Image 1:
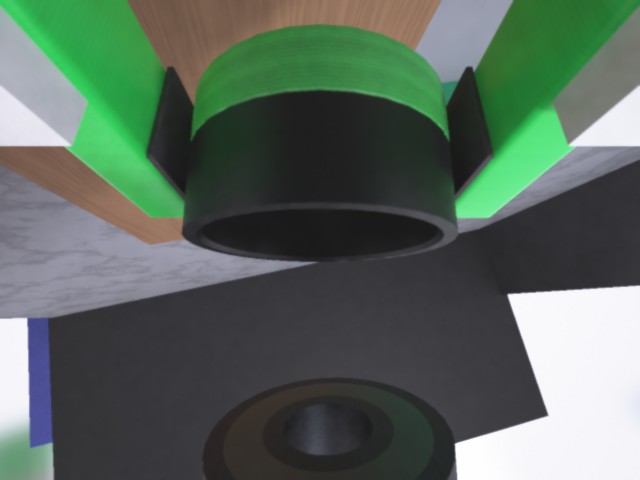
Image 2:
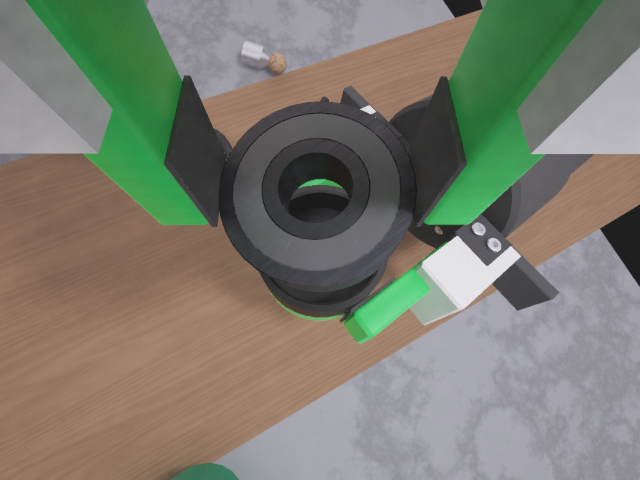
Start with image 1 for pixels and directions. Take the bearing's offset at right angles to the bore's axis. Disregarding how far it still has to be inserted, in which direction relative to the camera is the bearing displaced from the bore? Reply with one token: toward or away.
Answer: away
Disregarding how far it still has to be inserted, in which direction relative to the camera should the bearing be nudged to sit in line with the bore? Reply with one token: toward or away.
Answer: toward
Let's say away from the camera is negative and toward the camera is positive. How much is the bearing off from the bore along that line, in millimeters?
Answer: -3 mm
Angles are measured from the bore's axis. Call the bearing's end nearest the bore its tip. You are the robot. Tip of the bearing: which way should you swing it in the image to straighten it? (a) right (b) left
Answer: a
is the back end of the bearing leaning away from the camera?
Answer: yes
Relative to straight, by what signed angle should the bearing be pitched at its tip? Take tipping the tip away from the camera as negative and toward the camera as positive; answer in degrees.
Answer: -9°
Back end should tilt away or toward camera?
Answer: toward
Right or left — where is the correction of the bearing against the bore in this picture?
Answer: Left
